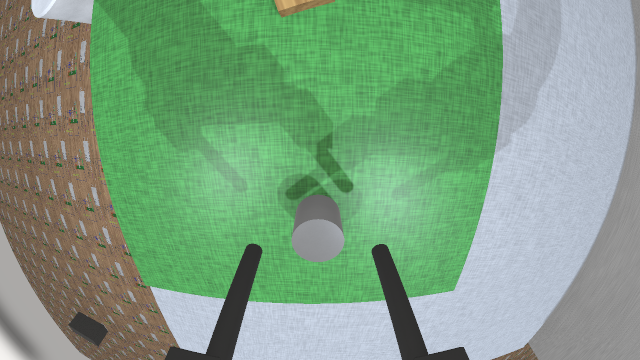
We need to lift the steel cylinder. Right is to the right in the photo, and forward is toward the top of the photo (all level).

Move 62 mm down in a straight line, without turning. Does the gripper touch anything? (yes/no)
yes
